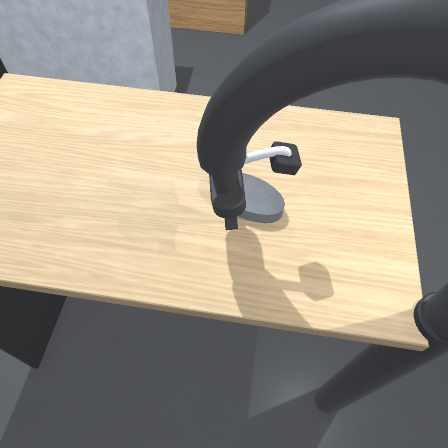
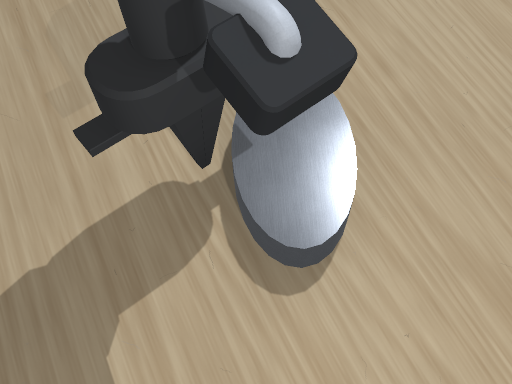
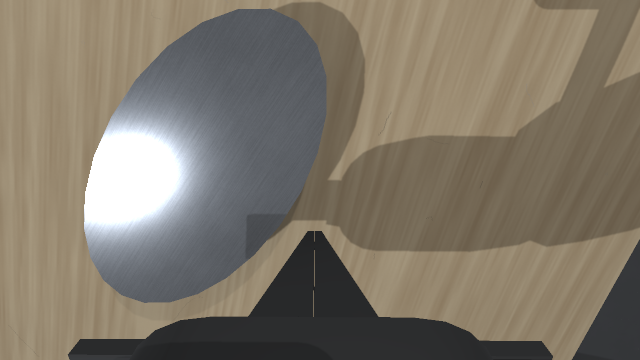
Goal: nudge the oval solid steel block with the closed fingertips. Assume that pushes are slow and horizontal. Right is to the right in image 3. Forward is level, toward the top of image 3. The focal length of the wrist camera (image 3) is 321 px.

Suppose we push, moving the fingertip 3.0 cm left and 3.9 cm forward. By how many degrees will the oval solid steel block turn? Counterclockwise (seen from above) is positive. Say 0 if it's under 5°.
18

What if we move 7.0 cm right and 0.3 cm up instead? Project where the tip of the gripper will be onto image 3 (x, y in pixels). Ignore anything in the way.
[453, 237]

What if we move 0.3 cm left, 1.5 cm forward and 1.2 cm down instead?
[309, 200]
